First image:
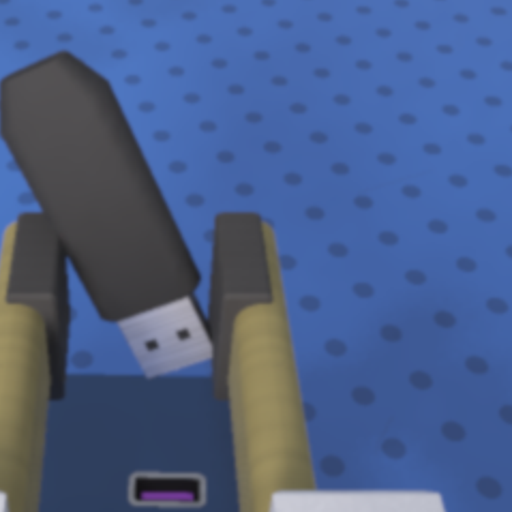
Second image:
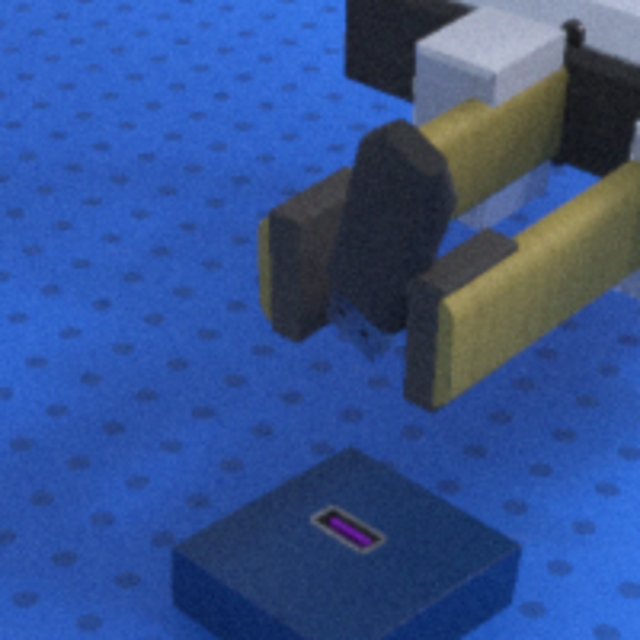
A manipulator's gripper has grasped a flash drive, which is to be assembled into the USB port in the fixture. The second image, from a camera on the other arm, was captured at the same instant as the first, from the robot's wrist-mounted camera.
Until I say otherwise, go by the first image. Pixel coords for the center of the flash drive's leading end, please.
[182, 360]
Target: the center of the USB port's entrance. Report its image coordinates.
[167, 489]
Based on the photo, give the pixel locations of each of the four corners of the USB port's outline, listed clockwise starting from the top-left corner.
[134, 477], [200, 478], [200, 502], [133, 500]
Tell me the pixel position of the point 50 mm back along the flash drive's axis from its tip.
[36, 73]
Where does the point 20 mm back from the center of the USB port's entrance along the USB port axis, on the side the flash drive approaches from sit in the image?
[169, 431]
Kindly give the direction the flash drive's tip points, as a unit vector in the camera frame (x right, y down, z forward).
[0.41, 0.80, 0.43]
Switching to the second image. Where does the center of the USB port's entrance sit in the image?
[347, 529]
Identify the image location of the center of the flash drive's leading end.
[357, 331]
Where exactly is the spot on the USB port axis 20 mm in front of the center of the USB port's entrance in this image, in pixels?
[355, 438]
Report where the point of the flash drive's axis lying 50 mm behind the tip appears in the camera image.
[414, 151]
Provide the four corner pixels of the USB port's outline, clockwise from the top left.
[313, 519], [333, 508], [382, 539], [363, 550]
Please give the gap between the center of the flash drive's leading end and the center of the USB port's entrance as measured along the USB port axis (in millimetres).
40 mm
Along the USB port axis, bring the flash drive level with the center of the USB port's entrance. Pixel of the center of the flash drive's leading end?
[341, 525]
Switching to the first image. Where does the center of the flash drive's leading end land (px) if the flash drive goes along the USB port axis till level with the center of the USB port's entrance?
[175, 489]
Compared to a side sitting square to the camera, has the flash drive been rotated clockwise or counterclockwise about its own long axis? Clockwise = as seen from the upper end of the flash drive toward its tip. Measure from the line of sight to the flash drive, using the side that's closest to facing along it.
clockwise
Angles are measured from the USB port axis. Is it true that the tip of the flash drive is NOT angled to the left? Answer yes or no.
yes
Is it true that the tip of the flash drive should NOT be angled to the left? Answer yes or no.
no
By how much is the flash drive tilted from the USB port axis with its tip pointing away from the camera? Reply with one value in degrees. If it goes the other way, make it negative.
-19
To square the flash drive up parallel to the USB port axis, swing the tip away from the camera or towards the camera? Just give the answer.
away
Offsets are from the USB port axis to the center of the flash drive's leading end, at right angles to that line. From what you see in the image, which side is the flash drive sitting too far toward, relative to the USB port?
The right
